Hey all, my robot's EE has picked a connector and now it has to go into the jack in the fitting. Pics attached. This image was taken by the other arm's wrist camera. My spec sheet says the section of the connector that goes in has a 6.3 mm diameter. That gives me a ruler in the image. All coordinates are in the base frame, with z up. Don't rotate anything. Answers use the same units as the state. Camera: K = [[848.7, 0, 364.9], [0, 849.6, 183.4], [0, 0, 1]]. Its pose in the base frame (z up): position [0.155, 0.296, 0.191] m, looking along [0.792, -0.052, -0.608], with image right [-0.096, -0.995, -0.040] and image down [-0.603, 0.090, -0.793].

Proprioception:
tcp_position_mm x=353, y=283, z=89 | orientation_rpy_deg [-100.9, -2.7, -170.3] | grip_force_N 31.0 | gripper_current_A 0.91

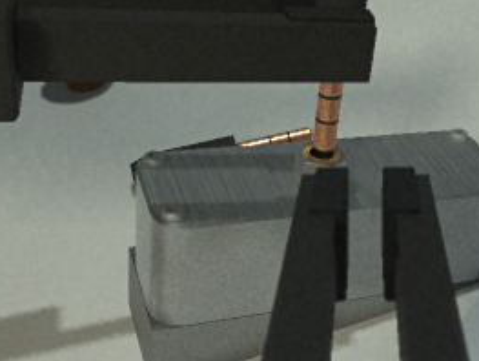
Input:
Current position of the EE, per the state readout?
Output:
x=353, y=283, z=89

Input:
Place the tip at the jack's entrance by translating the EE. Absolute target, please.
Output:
x=354, y=284, z=87
